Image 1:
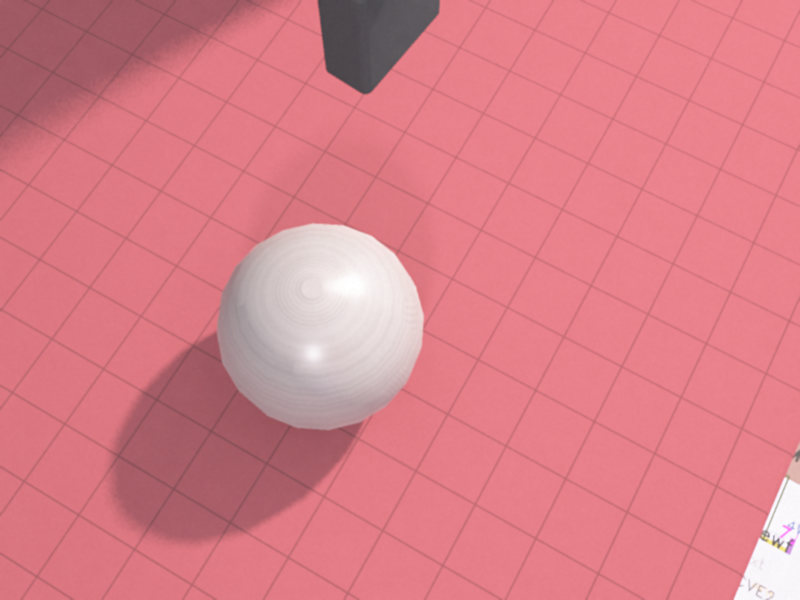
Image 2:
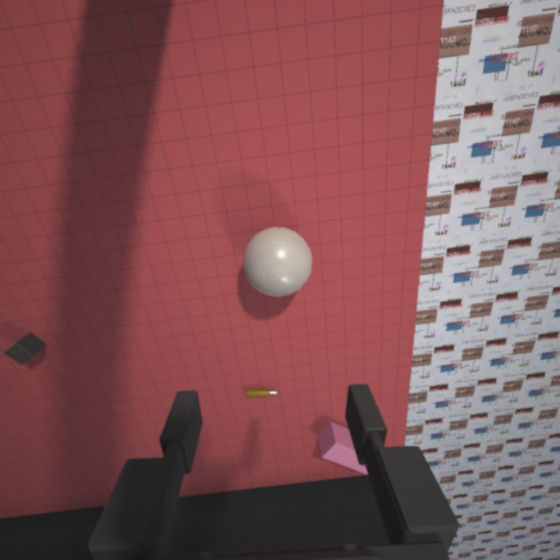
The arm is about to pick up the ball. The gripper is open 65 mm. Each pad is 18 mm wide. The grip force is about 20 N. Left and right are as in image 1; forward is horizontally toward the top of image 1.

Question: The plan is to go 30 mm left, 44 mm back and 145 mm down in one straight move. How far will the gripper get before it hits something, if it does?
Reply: All the way
